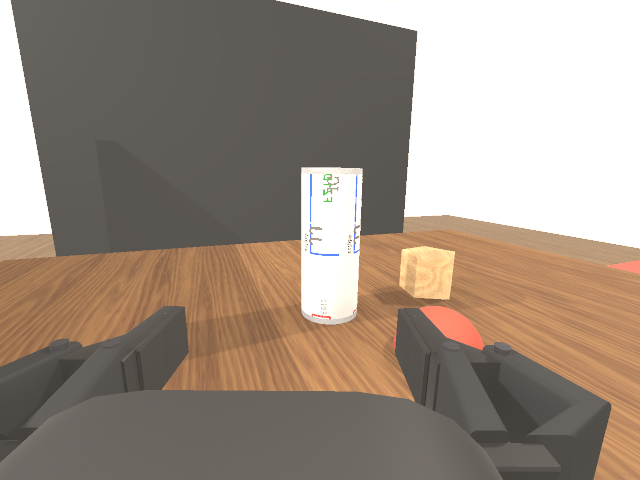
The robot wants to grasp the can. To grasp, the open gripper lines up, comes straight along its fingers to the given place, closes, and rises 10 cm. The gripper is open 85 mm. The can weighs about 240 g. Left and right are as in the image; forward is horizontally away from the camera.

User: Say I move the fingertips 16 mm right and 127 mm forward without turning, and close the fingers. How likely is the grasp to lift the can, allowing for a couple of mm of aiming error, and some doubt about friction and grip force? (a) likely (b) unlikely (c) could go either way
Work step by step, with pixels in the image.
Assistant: Open fingertips: [273, 251] and [378, 252]
Their height above the table: 67 mm
Way in: clear.
Between the pads: nothing. They close 5 mm short of it.
Answer: b
